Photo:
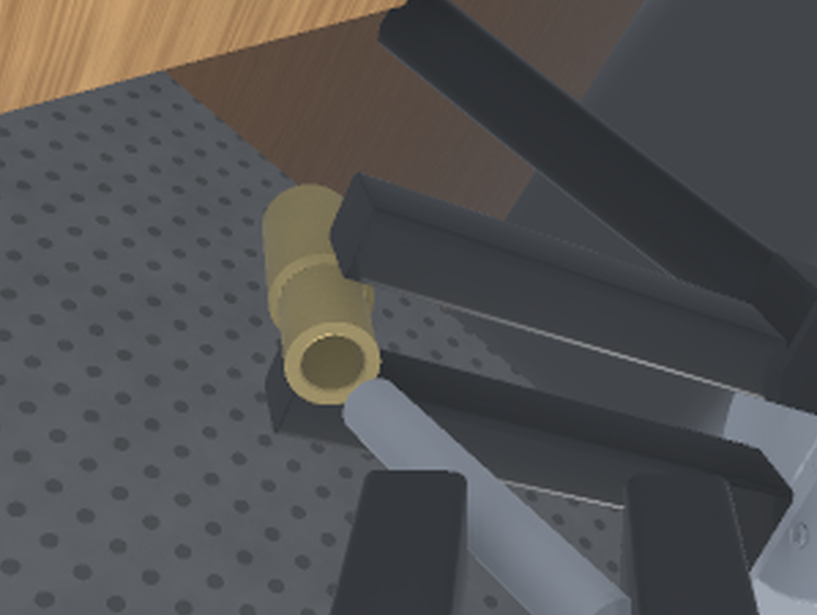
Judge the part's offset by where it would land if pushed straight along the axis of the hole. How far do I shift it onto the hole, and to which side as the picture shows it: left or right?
4.2 mm to the left
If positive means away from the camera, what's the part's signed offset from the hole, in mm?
+5.4 mm
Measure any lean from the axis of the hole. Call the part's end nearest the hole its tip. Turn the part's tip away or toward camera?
away
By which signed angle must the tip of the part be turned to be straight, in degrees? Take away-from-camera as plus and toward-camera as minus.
+2°
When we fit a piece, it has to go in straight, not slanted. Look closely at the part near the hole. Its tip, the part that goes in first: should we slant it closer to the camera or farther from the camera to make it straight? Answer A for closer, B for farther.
B
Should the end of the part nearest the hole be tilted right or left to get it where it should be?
right
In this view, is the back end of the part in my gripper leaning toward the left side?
No
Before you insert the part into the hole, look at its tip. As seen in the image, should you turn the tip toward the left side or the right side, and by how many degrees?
The right side, 20 degrees
